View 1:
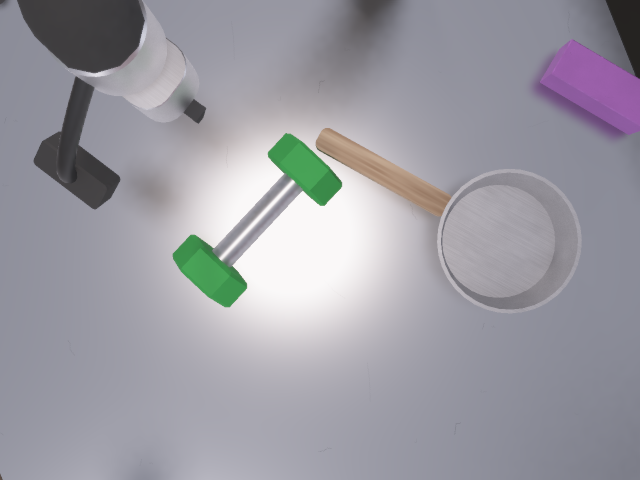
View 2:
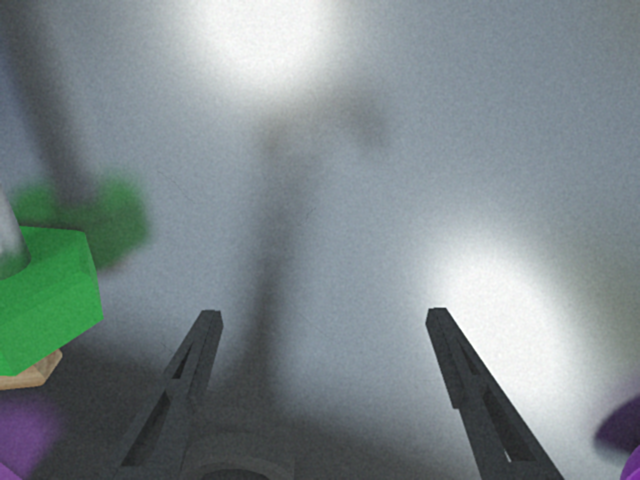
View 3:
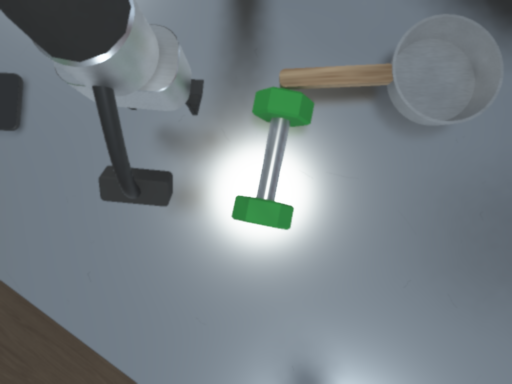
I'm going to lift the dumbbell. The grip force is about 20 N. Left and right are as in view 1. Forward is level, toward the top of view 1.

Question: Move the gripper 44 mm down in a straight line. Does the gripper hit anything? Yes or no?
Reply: No
